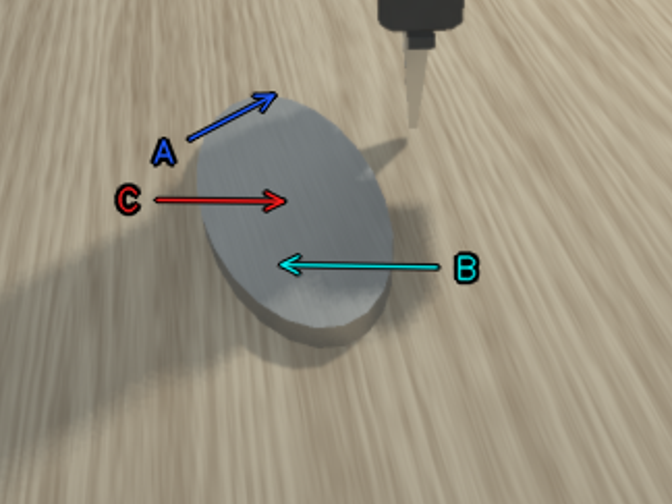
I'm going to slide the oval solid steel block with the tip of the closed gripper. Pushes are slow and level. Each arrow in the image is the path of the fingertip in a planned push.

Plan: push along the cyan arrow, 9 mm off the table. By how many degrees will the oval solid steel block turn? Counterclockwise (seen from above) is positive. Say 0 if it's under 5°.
-25
